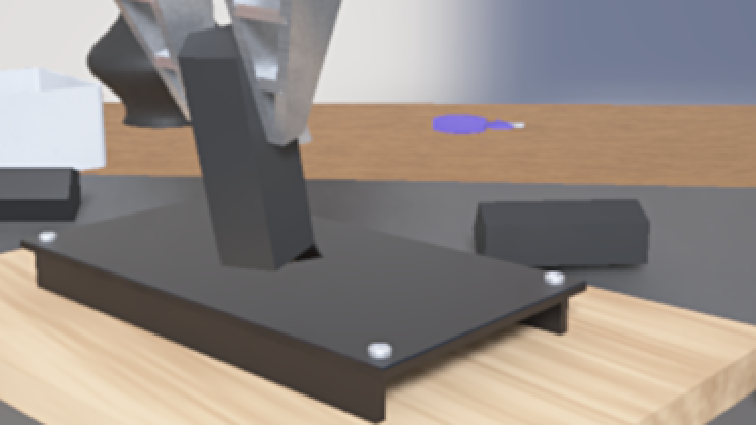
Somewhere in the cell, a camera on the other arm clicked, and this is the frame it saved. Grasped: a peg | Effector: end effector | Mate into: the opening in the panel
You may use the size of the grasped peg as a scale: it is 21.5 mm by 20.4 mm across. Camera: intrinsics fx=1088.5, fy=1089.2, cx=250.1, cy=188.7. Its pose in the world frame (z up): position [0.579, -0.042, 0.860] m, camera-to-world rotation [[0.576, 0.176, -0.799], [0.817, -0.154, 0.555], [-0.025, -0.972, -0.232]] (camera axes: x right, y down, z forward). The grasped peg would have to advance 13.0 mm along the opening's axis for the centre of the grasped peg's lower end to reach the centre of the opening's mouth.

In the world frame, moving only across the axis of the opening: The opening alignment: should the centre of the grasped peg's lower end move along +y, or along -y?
+y

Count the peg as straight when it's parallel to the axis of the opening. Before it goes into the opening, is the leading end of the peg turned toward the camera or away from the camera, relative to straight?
away

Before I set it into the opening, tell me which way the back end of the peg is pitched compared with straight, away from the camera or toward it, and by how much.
Toward the camera by 15°
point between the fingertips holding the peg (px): x=244, y=126

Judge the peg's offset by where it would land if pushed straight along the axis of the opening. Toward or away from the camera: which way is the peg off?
Toward the camera

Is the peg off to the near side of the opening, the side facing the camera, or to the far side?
near
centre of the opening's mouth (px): x=281, y=251

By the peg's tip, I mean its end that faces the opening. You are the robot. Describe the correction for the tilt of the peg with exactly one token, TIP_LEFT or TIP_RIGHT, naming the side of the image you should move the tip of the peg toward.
TIP_LEFT

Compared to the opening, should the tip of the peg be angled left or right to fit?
Left.

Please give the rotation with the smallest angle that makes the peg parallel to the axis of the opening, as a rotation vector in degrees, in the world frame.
[-15, -7, 0]
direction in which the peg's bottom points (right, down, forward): [0.17, 0.87, 0.46]
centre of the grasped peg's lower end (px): x=265, y=246

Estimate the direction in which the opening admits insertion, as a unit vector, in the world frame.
[0.00, 0.00, -1.00]

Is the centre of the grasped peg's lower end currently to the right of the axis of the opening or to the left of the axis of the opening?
left

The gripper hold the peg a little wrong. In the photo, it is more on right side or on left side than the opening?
Left side
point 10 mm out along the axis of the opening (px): x=280, y=214
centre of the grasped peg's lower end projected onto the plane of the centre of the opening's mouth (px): x=266, y=302
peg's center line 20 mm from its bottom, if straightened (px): x=263, y=159

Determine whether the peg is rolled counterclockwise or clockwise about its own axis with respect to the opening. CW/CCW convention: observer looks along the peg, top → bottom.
counterclockwise

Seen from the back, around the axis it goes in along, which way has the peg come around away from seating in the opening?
Counterclockwise
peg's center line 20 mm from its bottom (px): x=250, y=168
